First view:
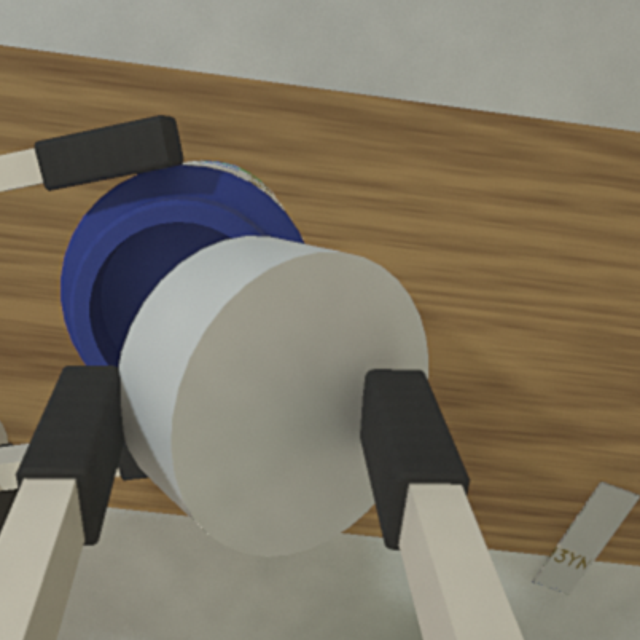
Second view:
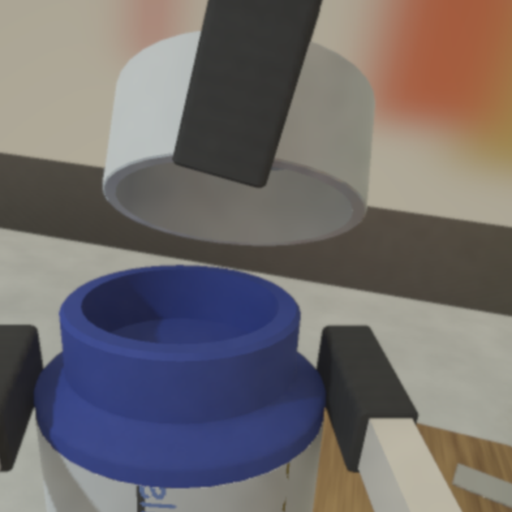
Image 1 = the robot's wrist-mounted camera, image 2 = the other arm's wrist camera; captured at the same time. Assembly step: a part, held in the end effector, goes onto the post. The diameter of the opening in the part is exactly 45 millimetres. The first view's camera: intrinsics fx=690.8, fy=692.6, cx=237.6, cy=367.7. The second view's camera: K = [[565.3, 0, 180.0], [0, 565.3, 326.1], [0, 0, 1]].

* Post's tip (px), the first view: (181, 315)
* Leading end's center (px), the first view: (245, 375)
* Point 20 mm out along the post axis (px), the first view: (170, 342)
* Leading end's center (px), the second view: (231, 209)
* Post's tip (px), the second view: (180, 300)
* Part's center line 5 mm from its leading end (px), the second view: (234, 184)
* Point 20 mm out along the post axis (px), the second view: (180, 192)
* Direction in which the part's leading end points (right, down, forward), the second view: [-0.11, 0.99, -0.12]
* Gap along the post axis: 1.46 cm
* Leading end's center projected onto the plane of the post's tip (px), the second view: (228, 280)
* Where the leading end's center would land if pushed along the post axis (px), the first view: (245, 353)

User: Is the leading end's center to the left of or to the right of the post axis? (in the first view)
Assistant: Right

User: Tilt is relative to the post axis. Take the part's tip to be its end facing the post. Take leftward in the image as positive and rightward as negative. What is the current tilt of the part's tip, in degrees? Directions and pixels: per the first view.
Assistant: 32°

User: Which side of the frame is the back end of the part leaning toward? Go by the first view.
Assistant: Right

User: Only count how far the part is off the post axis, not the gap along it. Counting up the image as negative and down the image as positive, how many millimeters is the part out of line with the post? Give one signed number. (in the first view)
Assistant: +7.7 mm

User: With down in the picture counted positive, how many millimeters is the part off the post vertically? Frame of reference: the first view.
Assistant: 7.7 mm

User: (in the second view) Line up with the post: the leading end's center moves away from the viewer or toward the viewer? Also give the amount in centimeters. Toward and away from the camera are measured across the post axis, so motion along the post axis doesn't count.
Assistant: Toward, 1.16 cm

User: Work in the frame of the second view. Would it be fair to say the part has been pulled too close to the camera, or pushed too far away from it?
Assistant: pushed
